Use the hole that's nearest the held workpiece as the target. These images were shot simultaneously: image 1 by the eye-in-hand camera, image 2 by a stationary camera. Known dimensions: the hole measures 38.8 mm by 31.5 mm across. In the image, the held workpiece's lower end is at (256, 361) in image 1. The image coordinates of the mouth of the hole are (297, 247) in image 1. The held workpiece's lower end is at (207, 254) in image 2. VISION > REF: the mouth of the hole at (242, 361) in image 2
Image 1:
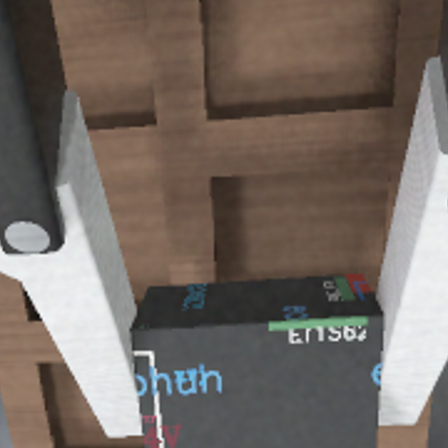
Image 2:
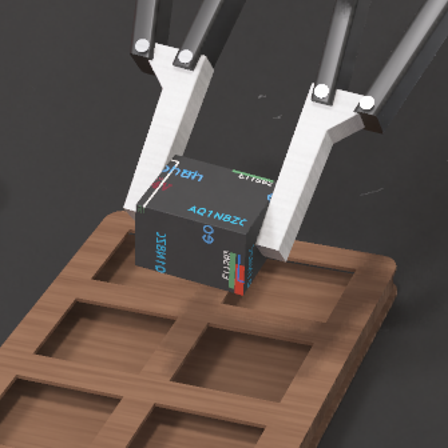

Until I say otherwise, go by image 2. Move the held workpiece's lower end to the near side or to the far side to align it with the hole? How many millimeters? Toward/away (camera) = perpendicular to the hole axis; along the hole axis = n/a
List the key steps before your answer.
Image 2: leading end at (207, 254), hole at (242, 361)
Image 1: leading end at (256, 361), hole at (297, 247)
Let g be the gap along the axis, d the offset away from image 2's camera, and s the offset to the right in image 2
s ≈ -8.1 mm
In image 2 it looks 34.5 mm out along the axis: 0.77 g + 0.64 d + 0.01 s = 34.5
In image 1 it looks 20.2 mm out along the axis: 0.21 g - 0.73 d - 0.65 s = 20.2
Solving: g = 50.0 mm, d = -6.1 mm
Answer: Far side, 6.1 mm
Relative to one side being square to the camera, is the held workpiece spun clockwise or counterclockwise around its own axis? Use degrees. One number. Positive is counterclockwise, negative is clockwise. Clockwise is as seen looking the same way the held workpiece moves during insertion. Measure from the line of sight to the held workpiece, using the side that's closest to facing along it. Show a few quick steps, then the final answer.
Across its leading end, its midline runs from (154, 239) to (260, 268)
Square to the camera, that would run from (149, 252) to (265, 255)
So it's rolled about 22° clockwise
Answer: -22
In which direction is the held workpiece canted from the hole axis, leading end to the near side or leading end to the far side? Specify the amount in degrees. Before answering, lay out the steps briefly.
Leading end at (207, 254)
20 mm back along its center line: (209, 203)
If it were straight, that would be at (202, 201)
The difference has a component of 1.8 px to the near side
At about 1.83 px/mm, that's 1.8 / 1.83 = 1.0 mm
Its back end leans asin(1.0 / 20) = 3° that way, so its leading end points to the far side
Answer: Far side, 3 deg
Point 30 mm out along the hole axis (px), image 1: (288, 281)
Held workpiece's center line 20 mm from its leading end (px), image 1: (257, 405)
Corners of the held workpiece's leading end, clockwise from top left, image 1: (148, 286), (362, 272), (354, 429), (164, 437)
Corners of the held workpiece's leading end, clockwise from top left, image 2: (173, 214), (277, 242), (243, 296), (134, 265)
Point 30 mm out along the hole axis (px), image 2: (236, 289)
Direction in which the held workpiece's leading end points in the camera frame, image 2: [-0.10, 0.85, 0.52]
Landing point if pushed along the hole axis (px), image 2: (219, 376)
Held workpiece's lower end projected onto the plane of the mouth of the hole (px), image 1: (278, 287)
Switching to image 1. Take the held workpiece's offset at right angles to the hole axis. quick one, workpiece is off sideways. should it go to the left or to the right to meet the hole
to the right
